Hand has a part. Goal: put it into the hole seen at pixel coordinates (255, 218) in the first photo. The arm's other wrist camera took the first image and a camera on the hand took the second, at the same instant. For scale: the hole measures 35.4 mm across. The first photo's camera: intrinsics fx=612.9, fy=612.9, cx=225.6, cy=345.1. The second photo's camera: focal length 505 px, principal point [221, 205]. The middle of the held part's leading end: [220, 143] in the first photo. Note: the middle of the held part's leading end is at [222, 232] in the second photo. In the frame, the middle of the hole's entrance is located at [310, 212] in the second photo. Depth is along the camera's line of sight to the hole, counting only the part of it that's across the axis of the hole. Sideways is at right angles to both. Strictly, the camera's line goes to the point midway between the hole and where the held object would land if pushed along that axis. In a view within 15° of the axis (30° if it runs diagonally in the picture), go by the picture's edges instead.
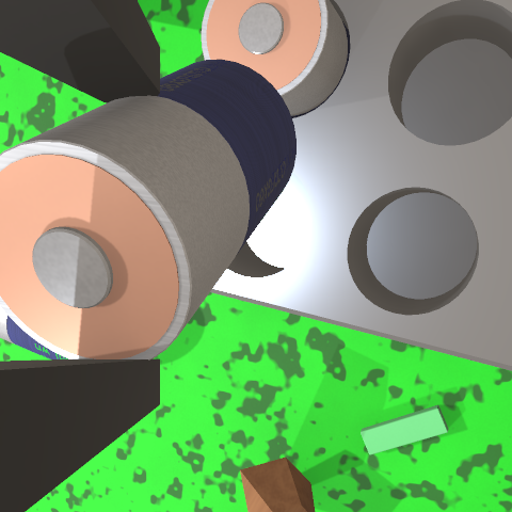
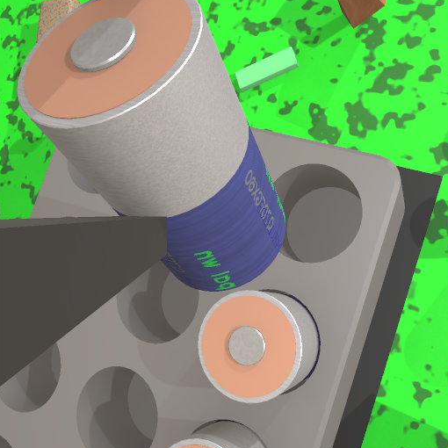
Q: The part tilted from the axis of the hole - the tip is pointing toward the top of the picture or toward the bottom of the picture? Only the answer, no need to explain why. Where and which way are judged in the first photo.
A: up
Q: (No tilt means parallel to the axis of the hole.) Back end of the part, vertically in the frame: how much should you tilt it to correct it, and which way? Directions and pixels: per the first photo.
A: 20°, up
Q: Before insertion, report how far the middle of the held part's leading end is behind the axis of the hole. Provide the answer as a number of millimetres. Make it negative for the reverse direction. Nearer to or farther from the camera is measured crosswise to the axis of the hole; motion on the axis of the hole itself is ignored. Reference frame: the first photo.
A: -8
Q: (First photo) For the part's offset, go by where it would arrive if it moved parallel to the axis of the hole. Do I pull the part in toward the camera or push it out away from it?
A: Push it out away from the camera, 8 mm.
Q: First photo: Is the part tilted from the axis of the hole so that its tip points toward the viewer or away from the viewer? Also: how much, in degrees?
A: away, 5 degrees
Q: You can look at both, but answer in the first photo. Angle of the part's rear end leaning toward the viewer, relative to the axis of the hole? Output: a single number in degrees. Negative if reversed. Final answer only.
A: +5
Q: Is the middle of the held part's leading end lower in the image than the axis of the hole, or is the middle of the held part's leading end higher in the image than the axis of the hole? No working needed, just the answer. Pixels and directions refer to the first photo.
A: higher
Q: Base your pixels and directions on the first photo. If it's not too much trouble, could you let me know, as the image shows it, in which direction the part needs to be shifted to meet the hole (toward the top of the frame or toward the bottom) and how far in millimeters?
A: Toward the bottom of the frame, 17 mm
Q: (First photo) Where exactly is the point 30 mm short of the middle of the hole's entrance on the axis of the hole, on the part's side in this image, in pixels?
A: [218, 219]
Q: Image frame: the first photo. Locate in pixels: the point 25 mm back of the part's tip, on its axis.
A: [176, 181]
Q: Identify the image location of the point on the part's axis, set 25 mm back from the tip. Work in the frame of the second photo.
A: [187, 176]
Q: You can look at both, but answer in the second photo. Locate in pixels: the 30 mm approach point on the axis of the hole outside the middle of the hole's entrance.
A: [290, 194]
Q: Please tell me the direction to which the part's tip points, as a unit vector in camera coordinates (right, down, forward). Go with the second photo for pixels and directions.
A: [0.31, 0.53, 0.79]
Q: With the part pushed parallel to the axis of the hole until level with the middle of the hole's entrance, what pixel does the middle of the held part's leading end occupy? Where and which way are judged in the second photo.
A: [277, 253]
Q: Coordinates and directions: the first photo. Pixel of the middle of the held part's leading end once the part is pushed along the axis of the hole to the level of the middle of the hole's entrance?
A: [288, 164]
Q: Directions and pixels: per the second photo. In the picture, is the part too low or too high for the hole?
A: It's too low in the picture.
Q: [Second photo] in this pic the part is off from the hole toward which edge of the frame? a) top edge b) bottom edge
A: b
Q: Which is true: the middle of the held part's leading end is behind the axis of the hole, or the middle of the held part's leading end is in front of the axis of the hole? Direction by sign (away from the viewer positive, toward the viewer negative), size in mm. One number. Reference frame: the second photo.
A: +2
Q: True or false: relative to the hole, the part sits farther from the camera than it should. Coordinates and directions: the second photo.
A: True
